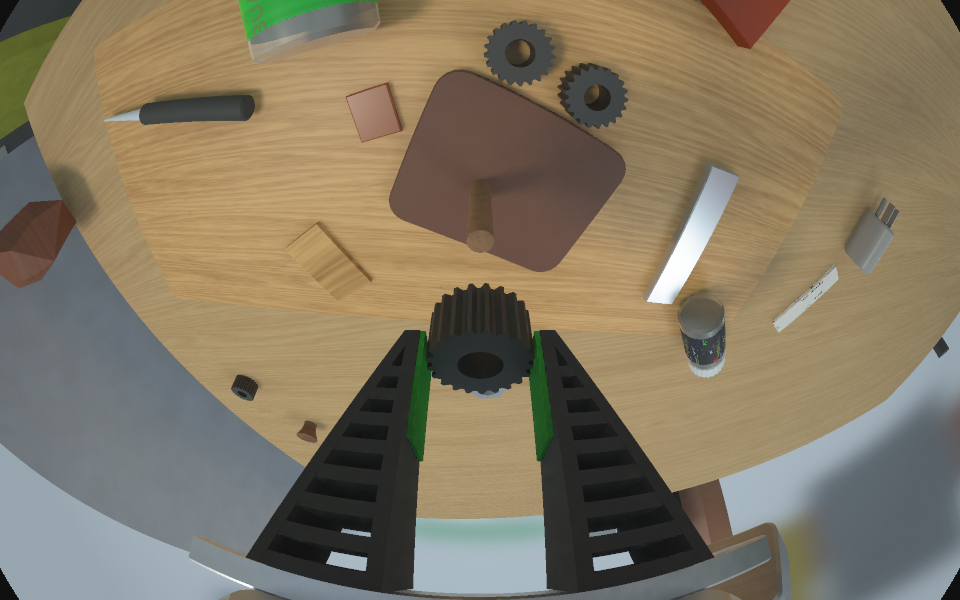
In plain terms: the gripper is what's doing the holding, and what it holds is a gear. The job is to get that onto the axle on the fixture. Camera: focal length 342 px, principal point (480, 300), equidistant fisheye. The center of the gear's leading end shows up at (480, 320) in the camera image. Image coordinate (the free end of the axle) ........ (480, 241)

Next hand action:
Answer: It's lined up and straight, so push it straight on.
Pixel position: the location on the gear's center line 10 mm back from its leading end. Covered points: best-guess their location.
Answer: (480, 350)
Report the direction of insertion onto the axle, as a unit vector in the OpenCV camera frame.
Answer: [0.00, -0.69, 0.72]
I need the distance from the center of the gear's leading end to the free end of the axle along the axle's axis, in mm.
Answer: 36 mm
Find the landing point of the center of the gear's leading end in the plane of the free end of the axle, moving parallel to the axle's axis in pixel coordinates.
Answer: (480, 242)
